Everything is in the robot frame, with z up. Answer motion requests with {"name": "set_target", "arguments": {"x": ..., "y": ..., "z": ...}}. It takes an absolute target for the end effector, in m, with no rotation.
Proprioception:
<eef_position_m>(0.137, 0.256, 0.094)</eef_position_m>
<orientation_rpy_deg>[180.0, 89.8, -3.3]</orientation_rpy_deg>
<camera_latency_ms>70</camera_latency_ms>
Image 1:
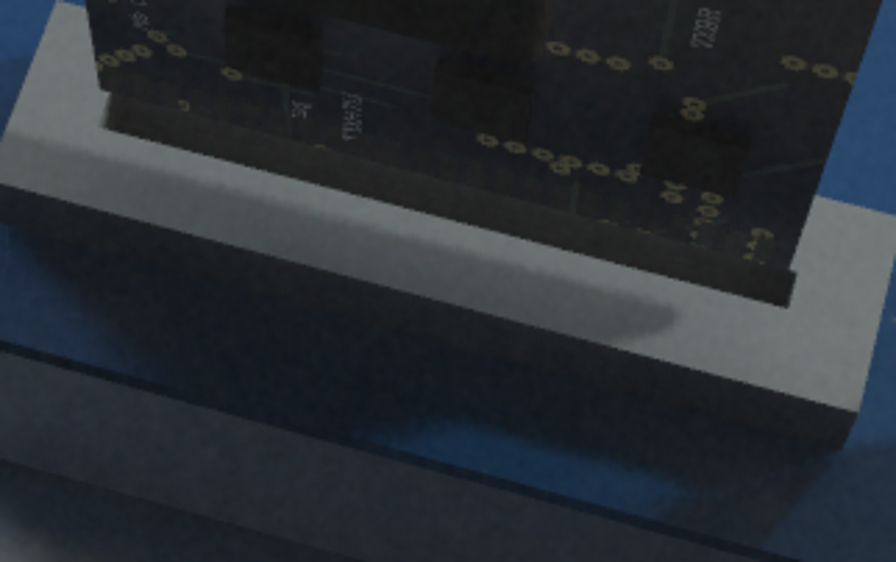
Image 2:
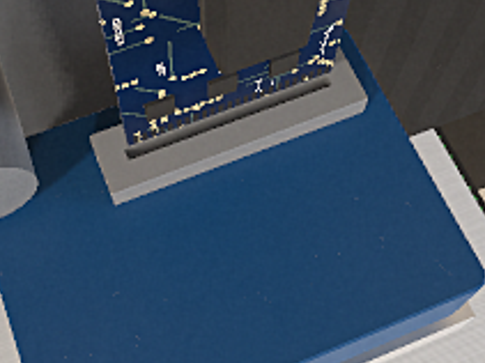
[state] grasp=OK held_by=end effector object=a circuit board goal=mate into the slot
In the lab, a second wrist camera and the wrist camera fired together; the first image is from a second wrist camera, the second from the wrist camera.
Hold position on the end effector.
{"name": "set_target", "arguments": {"x": 0.137, "y": 0.256, "z": 0.094}}
